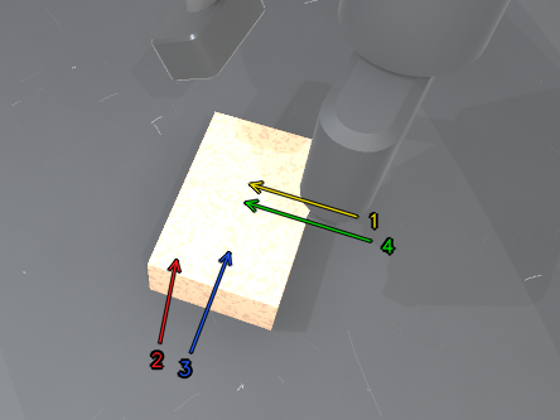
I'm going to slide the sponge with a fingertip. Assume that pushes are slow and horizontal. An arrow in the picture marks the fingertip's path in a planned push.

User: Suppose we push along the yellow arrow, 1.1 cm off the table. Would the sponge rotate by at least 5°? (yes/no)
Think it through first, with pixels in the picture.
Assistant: The push goes from (356, 216) to (250, 184).
In the picture, it goes mostly left.
The center of mass is at (241, 216).
The push's line passes above the center of mass.
Pushing left, above the center of mass, turns it counterclockwise.
Answer: yes
